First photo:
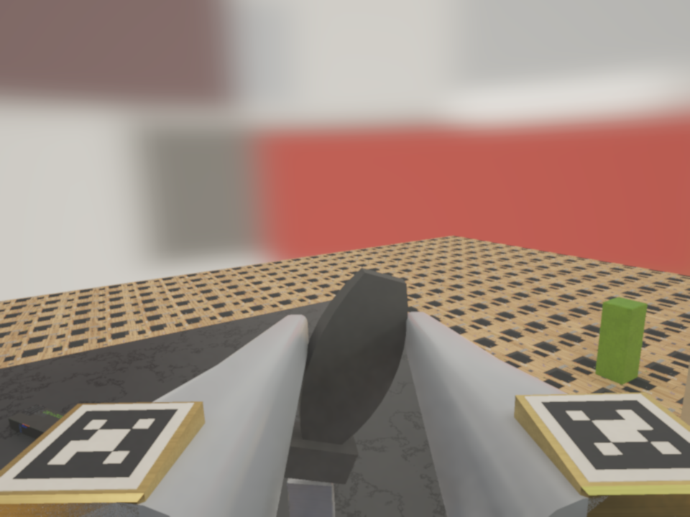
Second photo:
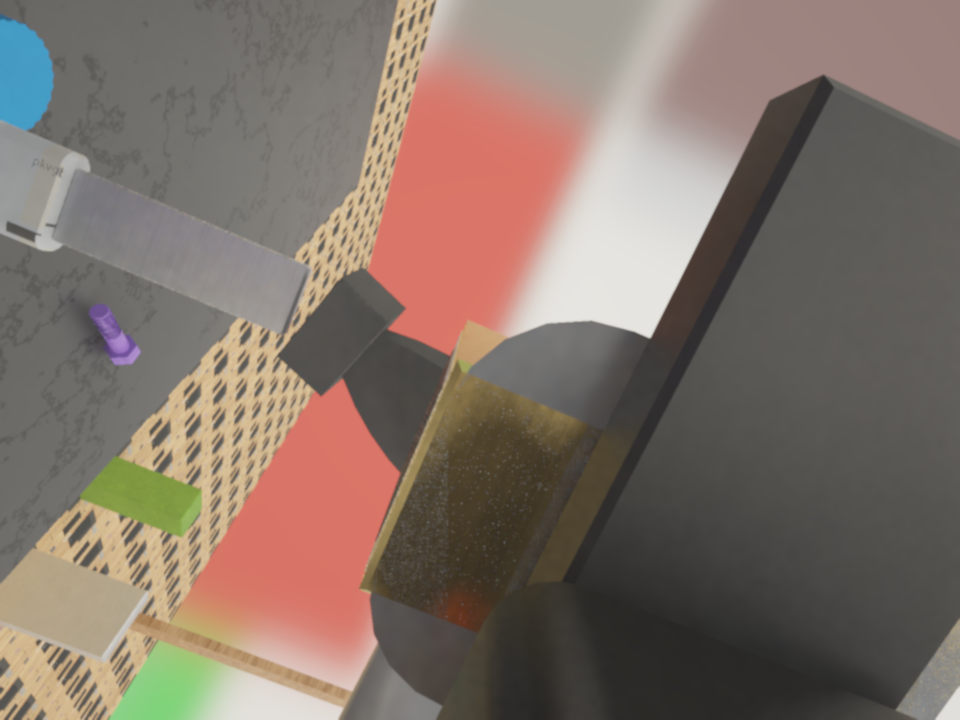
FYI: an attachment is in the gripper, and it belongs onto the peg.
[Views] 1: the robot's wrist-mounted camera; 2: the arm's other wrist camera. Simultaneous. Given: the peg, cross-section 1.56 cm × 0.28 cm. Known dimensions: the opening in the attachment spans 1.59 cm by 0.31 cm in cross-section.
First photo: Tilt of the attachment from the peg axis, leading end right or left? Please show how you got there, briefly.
Leading end at (309, 467)
50 mm back along its center line: (359, 339)
If it were straight, that would be at (301, 327)
The difference has a component of 56.1 px right
At about 3.26 px/mm, that's 56.1 / 3.26 = 17.2 mm
Its tail end leans asin(17.2 / 50) = 20° that way, so its leading end points left
So: left

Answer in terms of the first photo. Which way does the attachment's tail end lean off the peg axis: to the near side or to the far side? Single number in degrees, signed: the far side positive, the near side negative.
-6

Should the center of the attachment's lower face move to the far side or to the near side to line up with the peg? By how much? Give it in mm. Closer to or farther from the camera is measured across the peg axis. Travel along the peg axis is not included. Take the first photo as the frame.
0.0 mm

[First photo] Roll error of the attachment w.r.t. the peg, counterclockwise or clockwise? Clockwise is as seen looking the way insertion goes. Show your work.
Across its leading end, its midline runs from (274, 463) to (343, 471)
Matched to the peg, that would run from (276, 454) to (343, 480)
So it's rolled about 19° counterclockwise
So: counterclockwise

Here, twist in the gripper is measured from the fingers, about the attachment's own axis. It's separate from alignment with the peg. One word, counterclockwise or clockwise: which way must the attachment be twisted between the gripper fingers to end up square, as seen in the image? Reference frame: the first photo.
clockwise

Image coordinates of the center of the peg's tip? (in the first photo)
(310, 479)

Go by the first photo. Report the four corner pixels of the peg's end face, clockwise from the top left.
(289, 476), (331, 479), (330, 483), (288, 479)

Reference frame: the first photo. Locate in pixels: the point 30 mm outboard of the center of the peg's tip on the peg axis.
(305, 399)

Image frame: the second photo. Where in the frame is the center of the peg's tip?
(299, 301)

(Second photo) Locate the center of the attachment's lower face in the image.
(319, 311)

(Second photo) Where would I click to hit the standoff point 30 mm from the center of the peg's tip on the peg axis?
(431, 357)

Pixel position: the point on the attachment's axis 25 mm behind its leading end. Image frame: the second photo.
(406, 392)

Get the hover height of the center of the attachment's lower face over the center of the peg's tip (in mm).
4.7 mm

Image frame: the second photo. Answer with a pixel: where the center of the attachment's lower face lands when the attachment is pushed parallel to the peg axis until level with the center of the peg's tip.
(298, 302)

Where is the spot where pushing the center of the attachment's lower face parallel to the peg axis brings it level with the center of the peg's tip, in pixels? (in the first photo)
(310, 479)
